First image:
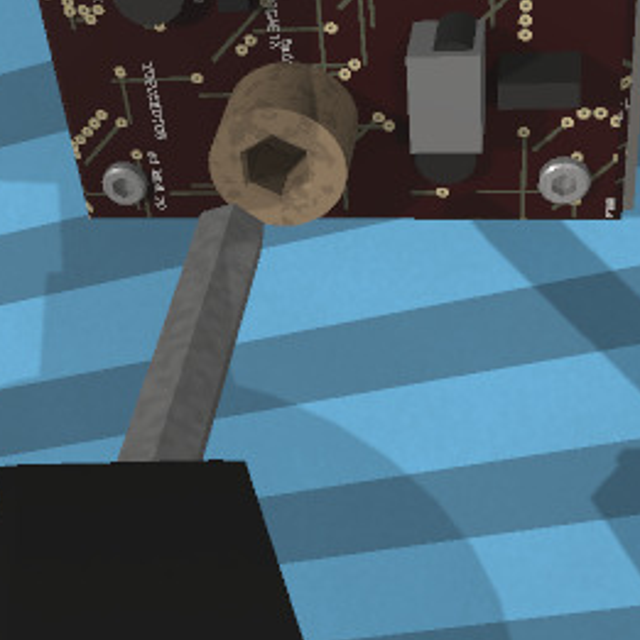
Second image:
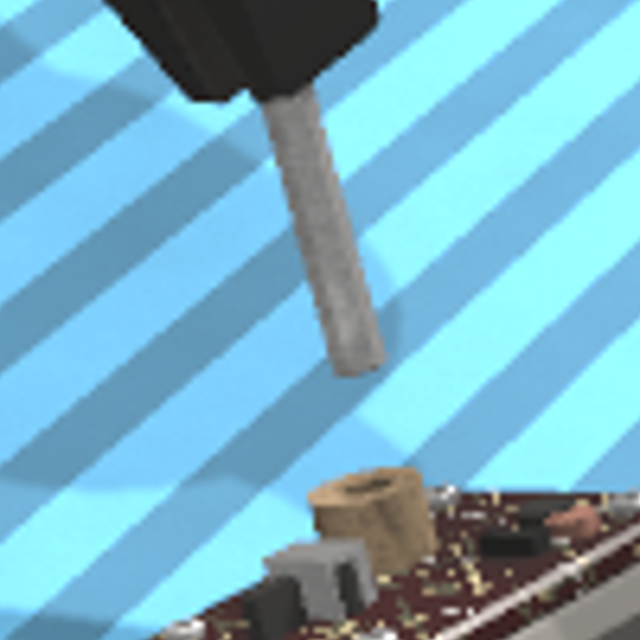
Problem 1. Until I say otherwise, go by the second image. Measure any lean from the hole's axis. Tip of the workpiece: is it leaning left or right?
Right.
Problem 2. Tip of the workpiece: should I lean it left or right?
Left.
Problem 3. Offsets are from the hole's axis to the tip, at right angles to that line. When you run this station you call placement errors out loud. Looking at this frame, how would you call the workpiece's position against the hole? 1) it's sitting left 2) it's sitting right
2
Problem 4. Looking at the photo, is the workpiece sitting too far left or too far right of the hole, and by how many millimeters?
Too far right, 2.7 mm
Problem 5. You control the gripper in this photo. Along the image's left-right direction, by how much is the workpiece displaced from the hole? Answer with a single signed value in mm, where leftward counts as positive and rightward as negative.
-2.7 mm
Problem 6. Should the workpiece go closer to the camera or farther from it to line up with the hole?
Farther
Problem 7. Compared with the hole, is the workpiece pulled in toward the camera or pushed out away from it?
Pulled in
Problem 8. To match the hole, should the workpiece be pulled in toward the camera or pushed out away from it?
Pushed out
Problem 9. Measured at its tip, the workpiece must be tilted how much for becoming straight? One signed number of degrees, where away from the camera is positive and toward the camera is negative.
+1.7°
